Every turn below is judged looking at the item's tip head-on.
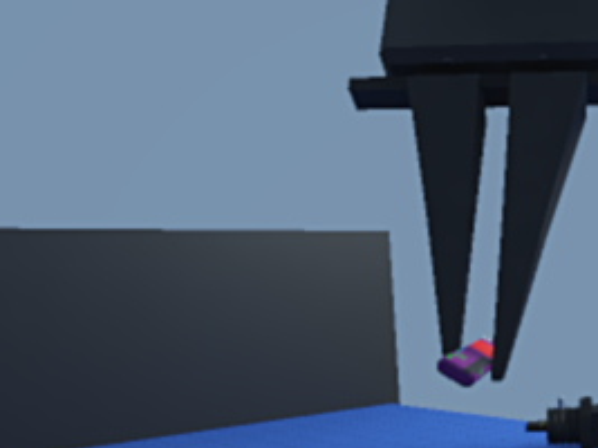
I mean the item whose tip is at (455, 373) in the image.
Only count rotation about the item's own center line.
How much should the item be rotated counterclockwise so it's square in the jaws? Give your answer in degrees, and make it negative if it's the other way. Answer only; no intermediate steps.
29
